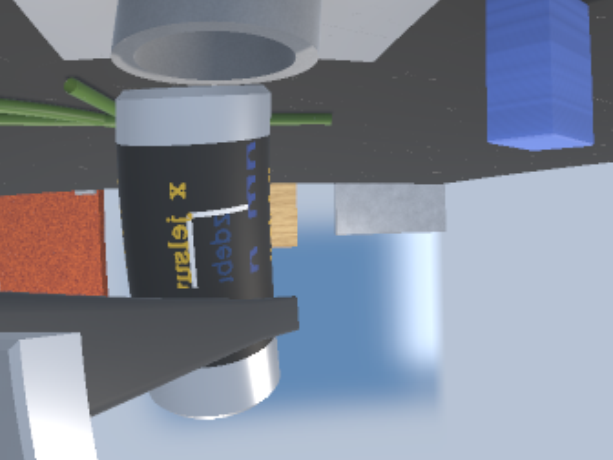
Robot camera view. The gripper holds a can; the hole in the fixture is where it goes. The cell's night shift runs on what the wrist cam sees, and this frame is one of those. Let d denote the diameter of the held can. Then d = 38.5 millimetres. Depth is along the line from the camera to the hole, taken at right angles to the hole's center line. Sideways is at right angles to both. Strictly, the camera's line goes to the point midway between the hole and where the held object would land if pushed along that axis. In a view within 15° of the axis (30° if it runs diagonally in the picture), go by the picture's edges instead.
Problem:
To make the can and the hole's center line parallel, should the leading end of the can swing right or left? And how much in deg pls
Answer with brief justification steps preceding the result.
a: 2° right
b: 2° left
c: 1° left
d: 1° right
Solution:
Leading end at x=193, y=86
50 mm back along its center line: x=201, y=285
If it were straight, that would be at x=194, y=298
The difference has a component of 7.1 px right
At about 3.88 px/mm, that's 7.1 / 3.88 = 1.8 mm
Its tail end leans asin(1.8 / 50) = 2° that way, so its leading end points left
Answer: a

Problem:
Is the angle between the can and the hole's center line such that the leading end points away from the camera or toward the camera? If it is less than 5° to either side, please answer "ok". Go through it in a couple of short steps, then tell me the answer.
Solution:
If it were straight, the can would be seen about 76° from end-on
It's seen about 90° from end-on
Its tail end leans 90 - 76 = 14° away from the camera, so its leading end points toward the camera
Answer: Toward
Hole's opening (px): x=214, y=59
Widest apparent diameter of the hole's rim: 163 px
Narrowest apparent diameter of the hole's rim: 49 px
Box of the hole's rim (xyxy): [133, 31, 296, 80]
